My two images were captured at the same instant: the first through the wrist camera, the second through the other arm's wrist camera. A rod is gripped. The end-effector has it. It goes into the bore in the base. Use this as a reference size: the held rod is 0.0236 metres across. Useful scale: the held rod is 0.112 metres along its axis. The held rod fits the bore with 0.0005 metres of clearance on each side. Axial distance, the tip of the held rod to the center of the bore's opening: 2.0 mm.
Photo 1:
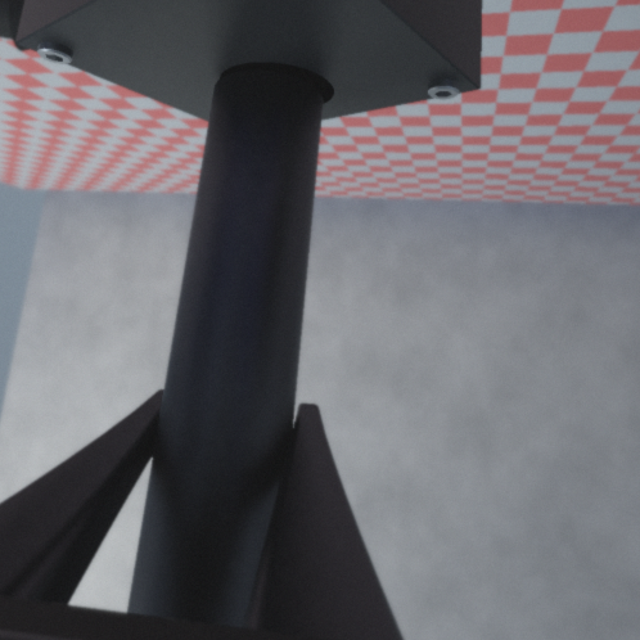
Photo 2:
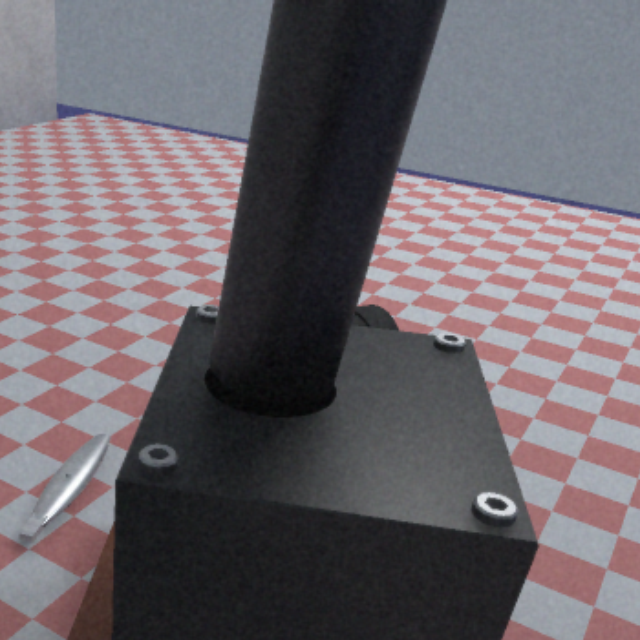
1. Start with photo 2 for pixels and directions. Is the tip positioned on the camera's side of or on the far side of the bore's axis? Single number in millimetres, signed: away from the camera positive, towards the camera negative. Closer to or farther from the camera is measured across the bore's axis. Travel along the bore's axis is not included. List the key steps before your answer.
Photo 2: tip at (271, 368), bore at (270, 383)
Photo 1: tip at (268, 98), bore at (277, 88)
Let g be the gap along the axis, d the offset away from photo 2's camera, and s the offset to the right in photo 2
s ≈ -0.1 mm
In photo 2 it looks 2.8 mm out along the axis: 0.88 g + 0.47 d = 2.8
In photo 1 it looks -1.6 mm across the axis (right is positive): -0.7 d - 0.72 s = -1.6
Solving: g = 1.9 mm, d = 2.4 mm
So: +2.4

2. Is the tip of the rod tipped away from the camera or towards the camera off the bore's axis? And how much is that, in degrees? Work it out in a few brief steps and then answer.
If it were straight, the rod would be seen about 63° from end-on
It's seen about 60° from end-on
Its back end leans 63 - 60 = 3° towards the camera, so its tip points away from the camera
So: away, 3 degrees
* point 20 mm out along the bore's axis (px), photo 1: (267, 178)
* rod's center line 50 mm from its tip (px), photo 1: (238, 337)
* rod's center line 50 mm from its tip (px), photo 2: (338, 85)
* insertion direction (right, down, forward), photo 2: [-0.04, 0.84, 0.54]
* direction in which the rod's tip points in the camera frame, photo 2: [-0.11, 0.80, 0.59]
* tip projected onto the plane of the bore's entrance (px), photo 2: (270, 377)
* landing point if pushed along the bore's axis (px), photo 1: (269, 90)
